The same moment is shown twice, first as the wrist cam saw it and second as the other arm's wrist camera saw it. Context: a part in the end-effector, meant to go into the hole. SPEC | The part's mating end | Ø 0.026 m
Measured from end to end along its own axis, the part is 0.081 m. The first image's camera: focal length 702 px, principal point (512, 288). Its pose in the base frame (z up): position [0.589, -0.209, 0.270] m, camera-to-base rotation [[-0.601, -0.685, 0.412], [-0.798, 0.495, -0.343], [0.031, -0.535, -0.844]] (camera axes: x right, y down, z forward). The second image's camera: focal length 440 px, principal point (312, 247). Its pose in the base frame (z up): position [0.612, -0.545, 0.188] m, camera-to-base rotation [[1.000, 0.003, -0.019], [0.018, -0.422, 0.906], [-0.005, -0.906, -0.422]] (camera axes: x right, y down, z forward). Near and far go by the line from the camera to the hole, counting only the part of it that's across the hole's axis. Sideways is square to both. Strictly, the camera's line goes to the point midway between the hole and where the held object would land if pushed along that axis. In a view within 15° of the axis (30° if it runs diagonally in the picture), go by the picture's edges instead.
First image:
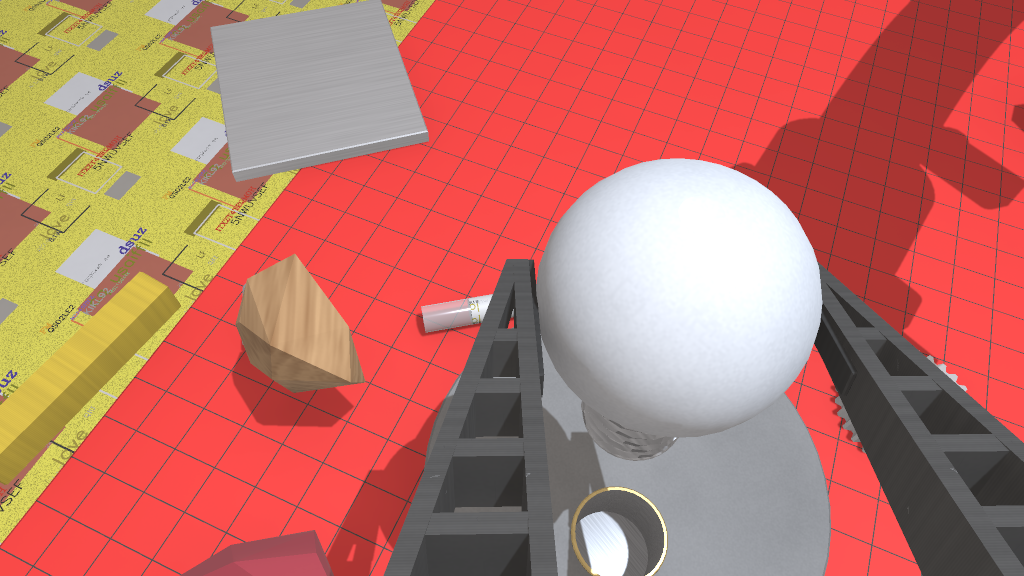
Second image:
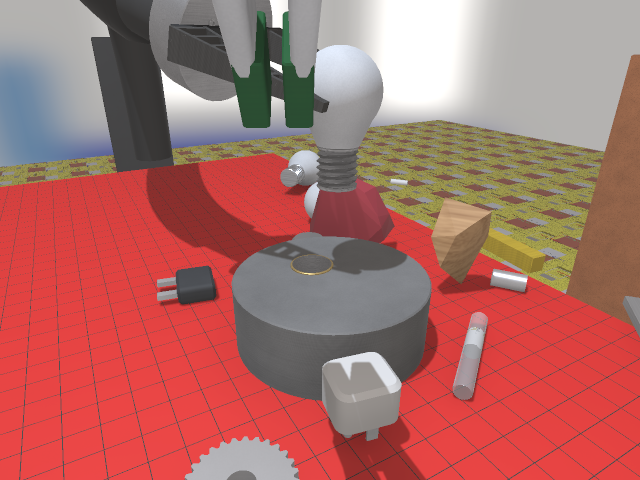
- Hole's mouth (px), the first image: (619, 534)
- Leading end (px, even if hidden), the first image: (631, 412)
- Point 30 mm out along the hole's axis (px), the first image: (637, 507)
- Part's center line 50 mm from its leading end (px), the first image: (666, 314)
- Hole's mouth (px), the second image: (311, 263)
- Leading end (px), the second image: (336, 187)
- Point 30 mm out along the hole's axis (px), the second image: (311, 223)
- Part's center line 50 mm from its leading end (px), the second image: (339, 103)
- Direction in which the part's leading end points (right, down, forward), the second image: [-0.01, 0.92, 0.38]
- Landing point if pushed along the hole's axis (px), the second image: (335, 267)
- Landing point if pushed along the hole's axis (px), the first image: (600, 481)
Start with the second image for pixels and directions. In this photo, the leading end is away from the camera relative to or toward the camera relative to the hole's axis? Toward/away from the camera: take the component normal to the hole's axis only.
Toward
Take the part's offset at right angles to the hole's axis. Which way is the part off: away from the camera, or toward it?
toward
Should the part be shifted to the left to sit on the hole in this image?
Yes
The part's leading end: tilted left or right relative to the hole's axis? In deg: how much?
Left, 1°
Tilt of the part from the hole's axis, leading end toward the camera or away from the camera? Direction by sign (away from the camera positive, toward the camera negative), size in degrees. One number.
-3
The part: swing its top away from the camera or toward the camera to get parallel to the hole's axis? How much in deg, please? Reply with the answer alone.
Toward, 3°
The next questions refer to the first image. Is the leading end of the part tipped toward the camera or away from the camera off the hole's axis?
Away
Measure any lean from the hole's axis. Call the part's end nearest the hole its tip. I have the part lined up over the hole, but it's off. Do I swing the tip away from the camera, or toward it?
Toward the camera.
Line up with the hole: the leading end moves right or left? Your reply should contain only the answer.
Right
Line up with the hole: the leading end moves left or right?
Right
